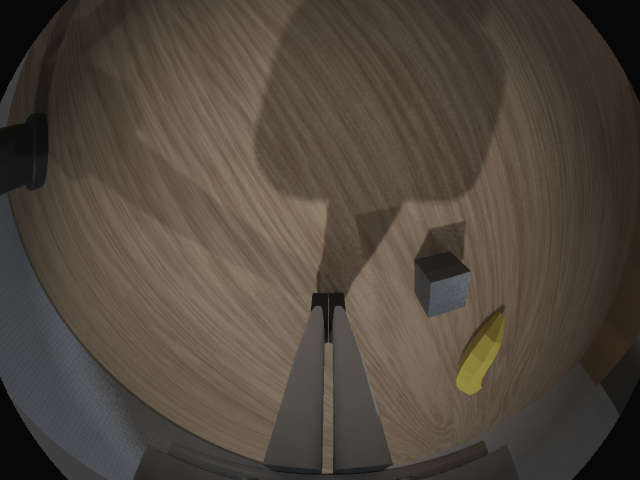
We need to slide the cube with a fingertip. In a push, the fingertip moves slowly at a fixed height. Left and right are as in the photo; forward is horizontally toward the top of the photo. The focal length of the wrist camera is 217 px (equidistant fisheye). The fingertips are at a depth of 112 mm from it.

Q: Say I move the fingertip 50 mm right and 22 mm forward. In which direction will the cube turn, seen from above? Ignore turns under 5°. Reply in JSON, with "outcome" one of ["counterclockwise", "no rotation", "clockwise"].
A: {"outcome": "clockwise"}

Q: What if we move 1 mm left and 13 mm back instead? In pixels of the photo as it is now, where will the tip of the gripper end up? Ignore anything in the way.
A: (326, 322)

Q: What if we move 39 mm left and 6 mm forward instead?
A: (254, 293)
